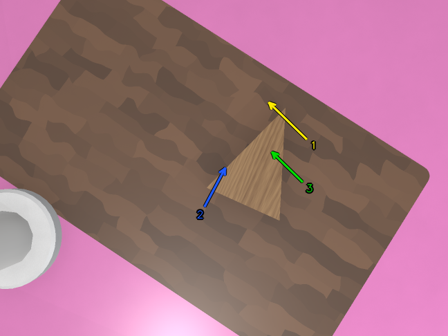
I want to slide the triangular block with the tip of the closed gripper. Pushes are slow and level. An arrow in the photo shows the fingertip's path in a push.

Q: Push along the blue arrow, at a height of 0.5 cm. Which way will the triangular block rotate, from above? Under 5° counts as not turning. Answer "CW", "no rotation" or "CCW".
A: CW
